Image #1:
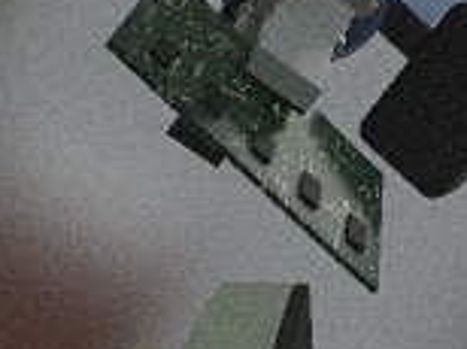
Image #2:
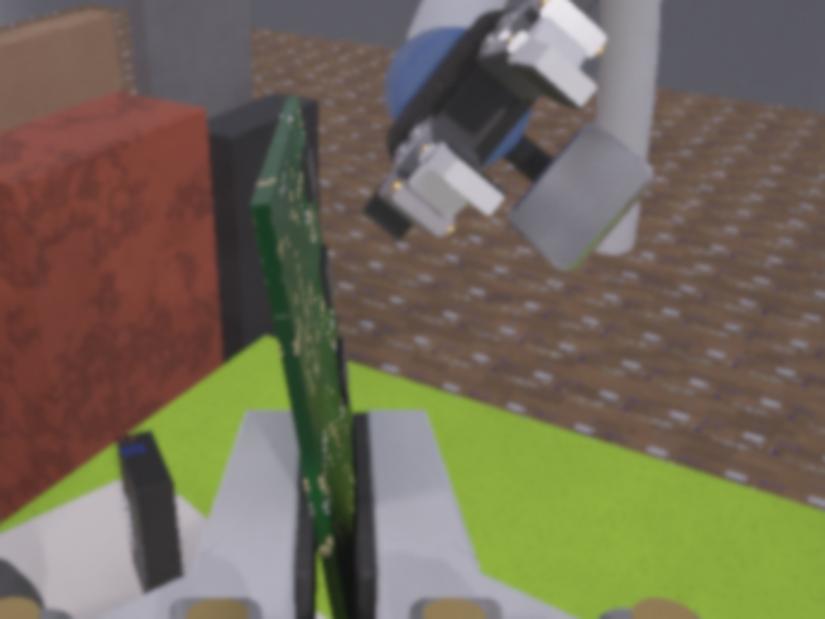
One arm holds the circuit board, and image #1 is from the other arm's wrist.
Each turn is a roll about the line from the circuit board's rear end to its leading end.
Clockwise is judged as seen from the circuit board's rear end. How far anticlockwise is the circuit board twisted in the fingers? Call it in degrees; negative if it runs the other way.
9
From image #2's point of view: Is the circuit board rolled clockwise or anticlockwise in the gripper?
Anticlockwise
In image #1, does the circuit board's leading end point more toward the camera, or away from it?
Toward
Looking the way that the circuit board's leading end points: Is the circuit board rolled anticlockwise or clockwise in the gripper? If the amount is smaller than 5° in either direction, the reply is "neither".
Anticlockwise
